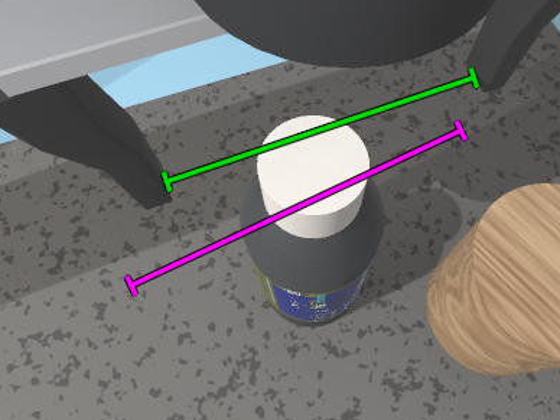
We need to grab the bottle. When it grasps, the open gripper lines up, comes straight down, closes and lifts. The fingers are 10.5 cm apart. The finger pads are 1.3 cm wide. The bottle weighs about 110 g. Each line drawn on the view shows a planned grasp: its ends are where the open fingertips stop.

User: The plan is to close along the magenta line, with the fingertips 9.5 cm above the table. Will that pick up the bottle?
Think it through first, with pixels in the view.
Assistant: Open fingertips: (131, 285) and (460, 130)
Way in: clear.
The fingers overlap it by 2.0 cm from their tips.
Width at the pads: 2.8 cm
Once gripped, the pads press on it about 15° from head-on.
Weight: about 110 g
Center of mass: (312, 243), 0.1 cm horizontally from the middle of where it's gripped
The pads can hold that.
Answer: Yes.
